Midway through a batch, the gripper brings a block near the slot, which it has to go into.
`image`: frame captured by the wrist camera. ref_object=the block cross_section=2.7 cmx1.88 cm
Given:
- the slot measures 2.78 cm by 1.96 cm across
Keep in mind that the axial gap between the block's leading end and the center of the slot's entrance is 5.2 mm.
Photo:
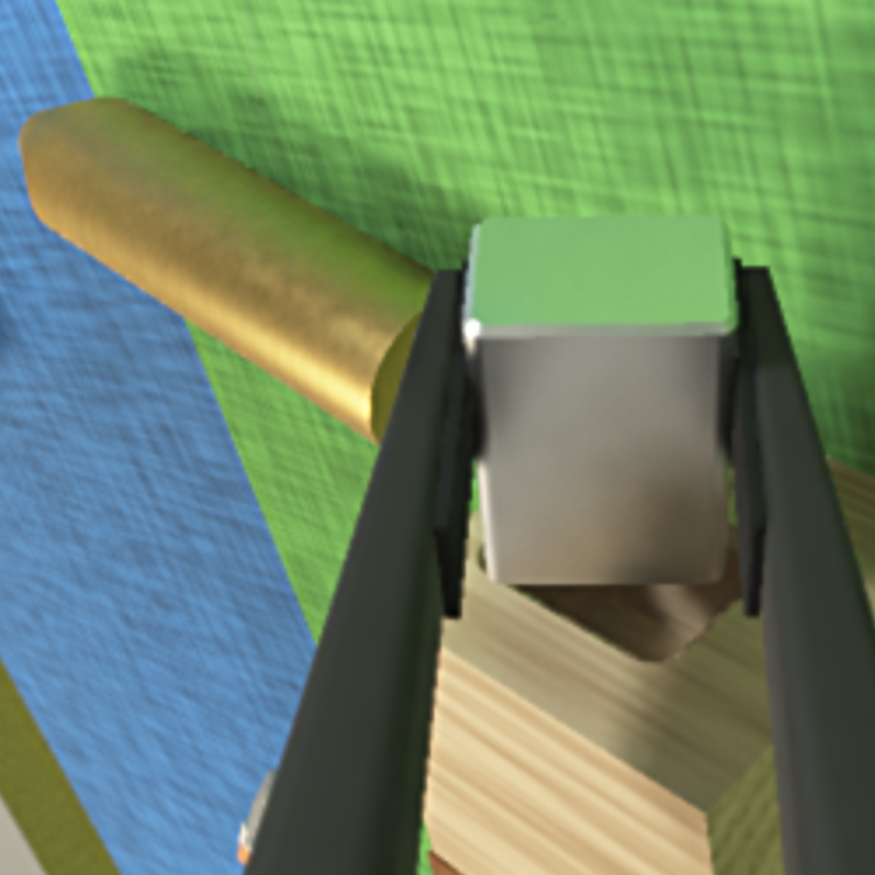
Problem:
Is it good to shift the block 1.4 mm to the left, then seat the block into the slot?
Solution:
No. That move goes the wrong way. Swing the block's rear end 5 degrees to the left and 8 degrees further from the camera, pivoting on its leading end. Turn it 41 degrees clockwise, as seen from its rear end. Shift the block 1.4 mm to the right. Then guide it straight in.
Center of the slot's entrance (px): (623, 556)
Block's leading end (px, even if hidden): (606, 525)
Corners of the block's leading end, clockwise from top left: (501, 473), (711, 471), (718, 582), (494, 584)
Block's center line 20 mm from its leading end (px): (603, 402)
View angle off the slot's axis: 48 degrees
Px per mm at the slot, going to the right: 8.5
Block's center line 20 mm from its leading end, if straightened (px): (584, 389)
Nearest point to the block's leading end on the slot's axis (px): (618, 523)
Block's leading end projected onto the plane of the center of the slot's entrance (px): (611, 558)
